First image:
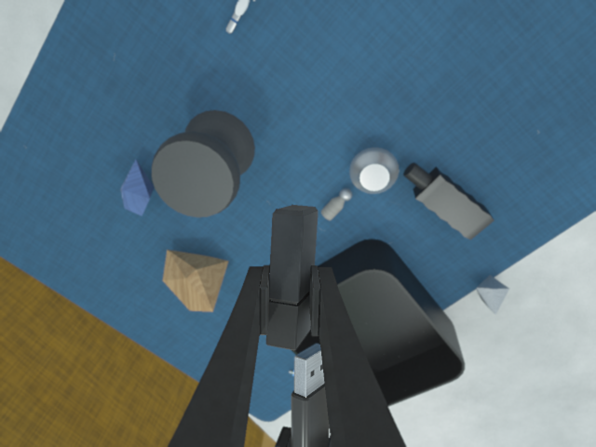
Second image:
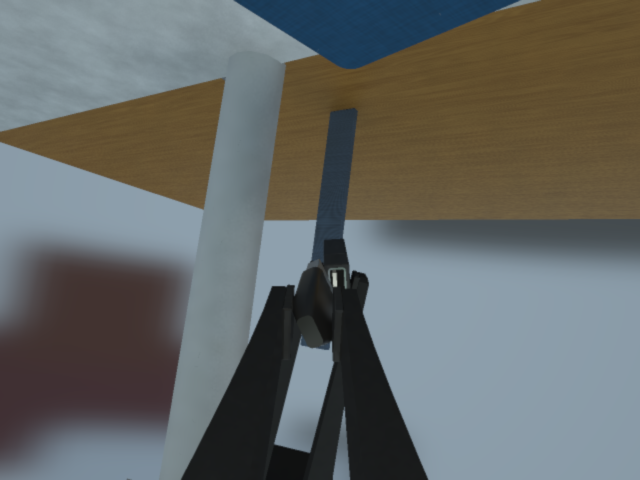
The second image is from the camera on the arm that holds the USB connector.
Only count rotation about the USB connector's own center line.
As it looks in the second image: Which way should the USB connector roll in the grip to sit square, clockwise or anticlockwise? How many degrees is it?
26 deg clockwise
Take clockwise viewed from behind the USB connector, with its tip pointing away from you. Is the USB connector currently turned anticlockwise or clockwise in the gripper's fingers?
anticlockwise
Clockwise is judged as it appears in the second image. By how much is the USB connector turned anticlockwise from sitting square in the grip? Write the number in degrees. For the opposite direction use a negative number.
26
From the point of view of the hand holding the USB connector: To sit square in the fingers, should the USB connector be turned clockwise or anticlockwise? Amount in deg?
26 deg clockwise
